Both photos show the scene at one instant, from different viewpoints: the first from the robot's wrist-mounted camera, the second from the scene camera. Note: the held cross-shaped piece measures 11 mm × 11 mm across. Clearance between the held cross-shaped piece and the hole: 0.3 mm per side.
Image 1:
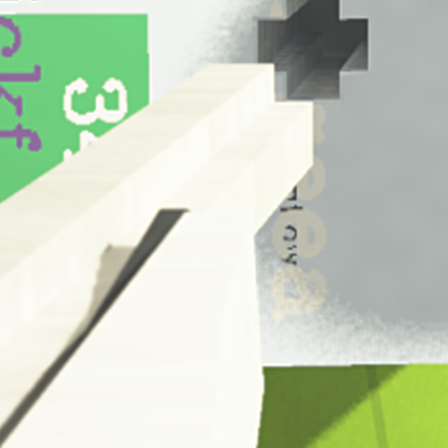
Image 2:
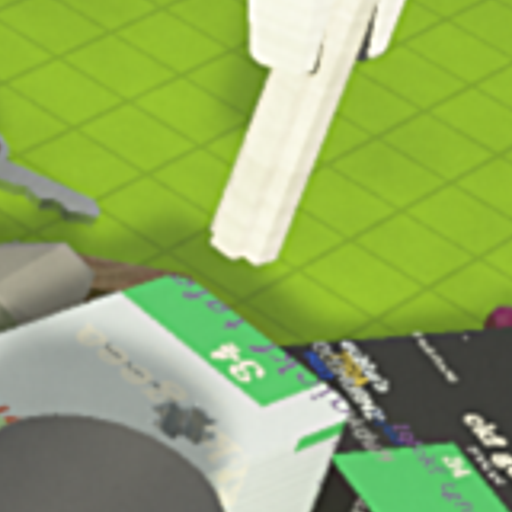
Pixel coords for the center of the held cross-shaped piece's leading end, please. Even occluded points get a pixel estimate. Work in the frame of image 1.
[242, 133]
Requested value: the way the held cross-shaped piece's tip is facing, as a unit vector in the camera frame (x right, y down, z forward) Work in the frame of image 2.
[-0.21, 0.80, 0.57]
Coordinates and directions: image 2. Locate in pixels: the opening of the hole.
[183, 421]
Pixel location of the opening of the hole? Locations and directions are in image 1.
[312, 45]
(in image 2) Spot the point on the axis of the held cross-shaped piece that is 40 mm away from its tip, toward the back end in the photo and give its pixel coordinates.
[319, 47]
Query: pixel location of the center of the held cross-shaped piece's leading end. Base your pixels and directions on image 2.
[243, 244]
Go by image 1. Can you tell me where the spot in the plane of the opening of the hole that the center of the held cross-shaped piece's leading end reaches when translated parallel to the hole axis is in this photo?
[319, 48]
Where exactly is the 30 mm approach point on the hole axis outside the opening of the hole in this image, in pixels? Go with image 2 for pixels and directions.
[231, 286]
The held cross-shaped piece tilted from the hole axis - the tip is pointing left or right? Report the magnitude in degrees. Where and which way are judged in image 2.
left, 1 degree
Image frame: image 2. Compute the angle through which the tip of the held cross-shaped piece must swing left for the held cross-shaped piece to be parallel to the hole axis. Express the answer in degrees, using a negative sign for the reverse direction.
-1
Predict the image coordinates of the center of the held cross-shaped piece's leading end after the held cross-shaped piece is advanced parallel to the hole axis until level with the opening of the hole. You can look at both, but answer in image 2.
[179, 421]
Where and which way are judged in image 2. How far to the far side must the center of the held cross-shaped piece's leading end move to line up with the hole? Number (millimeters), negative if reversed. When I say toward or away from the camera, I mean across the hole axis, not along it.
0
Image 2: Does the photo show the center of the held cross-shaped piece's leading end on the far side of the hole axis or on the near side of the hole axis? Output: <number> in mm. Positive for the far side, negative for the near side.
0
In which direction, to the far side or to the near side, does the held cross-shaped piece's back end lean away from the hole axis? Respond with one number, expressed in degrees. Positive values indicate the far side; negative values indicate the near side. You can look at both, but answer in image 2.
2
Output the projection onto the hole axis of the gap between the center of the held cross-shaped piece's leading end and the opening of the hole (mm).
39 mm
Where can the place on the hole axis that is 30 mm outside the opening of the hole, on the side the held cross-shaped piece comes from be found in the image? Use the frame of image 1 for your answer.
[255, 105]
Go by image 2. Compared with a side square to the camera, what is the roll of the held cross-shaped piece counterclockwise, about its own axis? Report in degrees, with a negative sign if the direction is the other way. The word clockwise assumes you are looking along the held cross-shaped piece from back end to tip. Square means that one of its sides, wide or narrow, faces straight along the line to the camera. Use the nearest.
-33
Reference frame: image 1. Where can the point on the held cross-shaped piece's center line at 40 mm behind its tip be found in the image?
[49, 307]
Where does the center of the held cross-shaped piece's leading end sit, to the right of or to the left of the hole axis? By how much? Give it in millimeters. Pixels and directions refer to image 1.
right, 1 mm
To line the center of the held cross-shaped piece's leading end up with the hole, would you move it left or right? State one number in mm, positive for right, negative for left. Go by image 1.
-1
